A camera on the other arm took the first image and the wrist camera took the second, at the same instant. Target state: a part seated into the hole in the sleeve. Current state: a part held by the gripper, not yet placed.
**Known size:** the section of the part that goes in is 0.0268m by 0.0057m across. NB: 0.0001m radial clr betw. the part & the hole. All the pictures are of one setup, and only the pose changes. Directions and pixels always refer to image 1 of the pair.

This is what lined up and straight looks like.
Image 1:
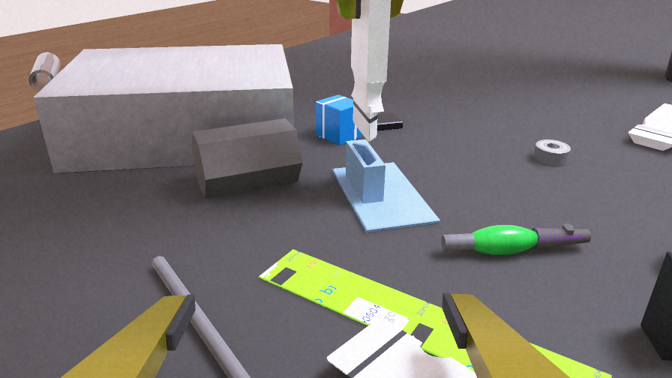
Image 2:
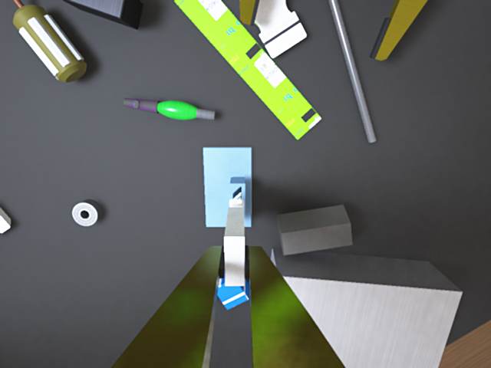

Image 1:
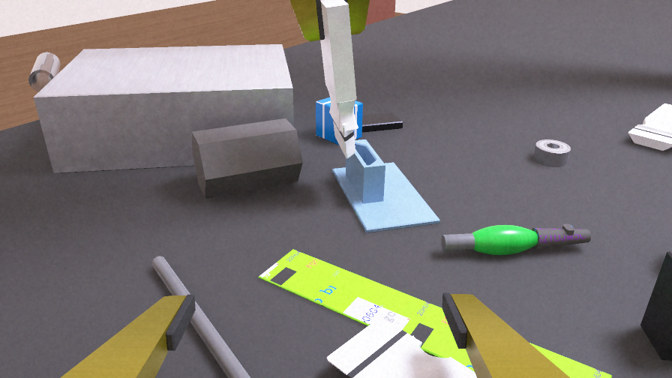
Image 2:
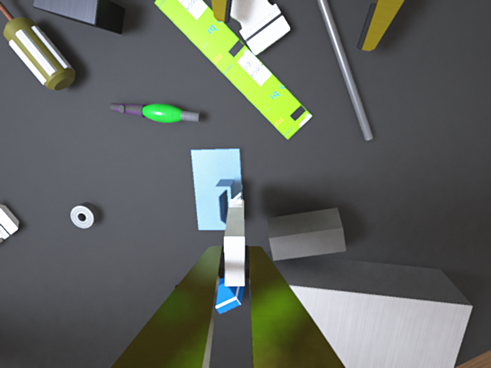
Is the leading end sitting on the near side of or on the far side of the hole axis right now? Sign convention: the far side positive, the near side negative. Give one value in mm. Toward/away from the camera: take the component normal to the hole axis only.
-2.8

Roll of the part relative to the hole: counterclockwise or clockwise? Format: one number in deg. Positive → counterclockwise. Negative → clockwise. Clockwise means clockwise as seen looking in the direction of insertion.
-2

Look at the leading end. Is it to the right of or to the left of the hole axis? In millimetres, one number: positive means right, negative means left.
-9.4

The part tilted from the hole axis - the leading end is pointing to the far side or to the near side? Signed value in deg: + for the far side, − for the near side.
+3

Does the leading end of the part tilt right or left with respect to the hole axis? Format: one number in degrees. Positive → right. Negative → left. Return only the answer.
+6
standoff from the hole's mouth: 4.2 mm

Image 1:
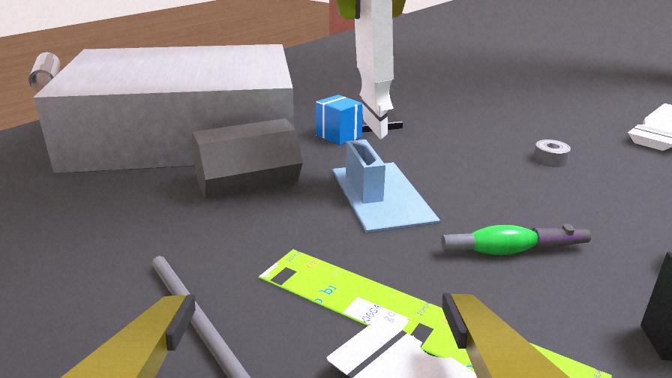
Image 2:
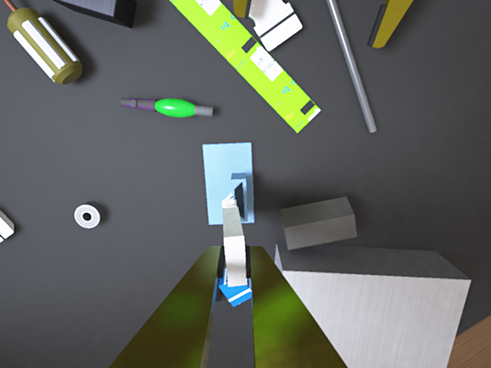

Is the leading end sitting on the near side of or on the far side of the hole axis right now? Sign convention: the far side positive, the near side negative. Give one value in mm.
+5.2

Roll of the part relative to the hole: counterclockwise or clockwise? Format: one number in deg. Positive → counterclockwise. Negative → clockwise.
+1

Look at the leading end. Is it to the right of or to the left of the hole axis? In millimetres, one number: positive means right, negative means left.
+5.3

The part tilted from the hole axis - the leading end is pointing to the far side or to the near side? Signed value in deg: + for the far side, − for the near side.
+1

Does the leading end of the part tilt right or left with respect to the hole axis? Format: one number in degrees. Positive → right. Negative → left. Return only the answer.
+5
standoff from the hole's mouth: 10.8 mm
